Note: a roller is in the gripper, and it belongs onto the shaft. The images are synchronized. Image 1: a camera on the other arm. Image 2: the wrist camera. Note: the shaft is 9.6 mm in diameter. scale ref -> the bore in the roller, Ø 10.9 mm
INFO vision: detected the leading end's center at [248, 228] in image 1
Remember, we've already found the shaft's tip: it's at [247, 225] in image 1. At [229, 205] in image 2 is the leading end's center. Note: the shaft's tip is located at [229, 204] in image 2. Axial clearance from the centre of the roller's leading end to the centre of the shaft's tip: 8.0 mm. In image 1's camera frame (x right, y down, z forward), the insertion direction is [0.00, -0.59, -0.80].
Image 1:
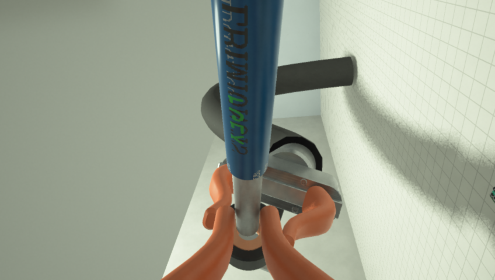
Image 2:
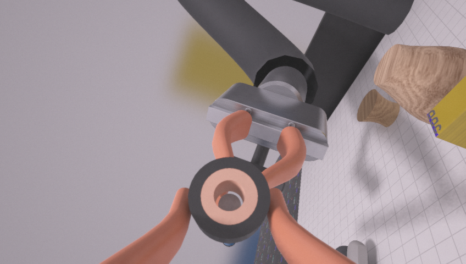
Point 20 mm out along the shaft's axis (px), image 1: [247, 240]
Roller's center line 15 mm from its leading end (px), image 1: [248, 239]
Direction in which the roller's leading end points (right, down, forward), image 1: [0.00, -0.60, -0.80]
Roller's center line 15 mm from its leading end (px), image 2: [229, 195]
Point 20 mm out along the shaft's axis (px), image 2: [229, 193]
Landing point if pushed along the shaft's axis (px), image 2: [229, 209]
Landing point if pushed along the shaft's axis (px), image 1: [248, 221]

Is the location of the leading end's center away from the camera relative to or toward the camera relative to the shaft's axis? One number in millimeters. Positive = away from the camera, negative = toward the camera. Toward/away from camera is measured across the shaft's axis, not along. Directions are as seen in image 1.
1.7

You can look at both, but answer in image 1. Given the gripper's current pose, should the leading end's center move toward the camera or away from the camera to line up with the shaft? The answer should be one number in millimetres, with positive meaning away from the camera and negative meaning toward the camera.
-1.7

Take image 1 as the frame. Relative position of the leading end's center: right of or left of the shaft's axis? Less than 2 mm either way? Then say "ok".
ok
